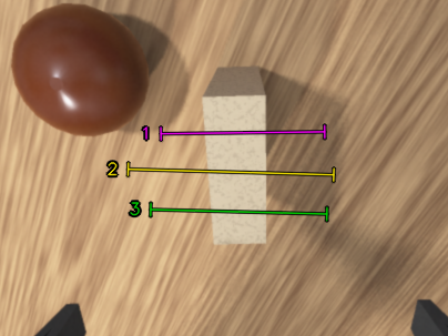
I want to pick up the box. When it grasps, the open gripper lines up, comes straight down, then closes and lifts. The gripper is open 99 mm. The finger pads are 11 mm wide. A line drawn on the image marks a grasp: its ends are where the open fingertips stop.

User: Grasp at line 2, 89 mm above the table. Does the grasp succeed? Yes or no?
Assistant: Yes
